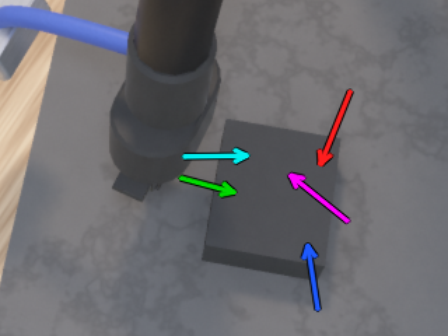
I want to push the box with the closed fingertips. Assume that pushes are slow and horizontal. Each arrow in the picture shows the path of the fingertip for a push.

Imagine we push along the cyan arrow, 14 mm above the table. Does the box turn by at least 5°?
Yes

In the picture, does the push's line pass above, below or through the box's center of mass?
Above it

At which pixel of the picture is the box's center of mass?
[271, 199]
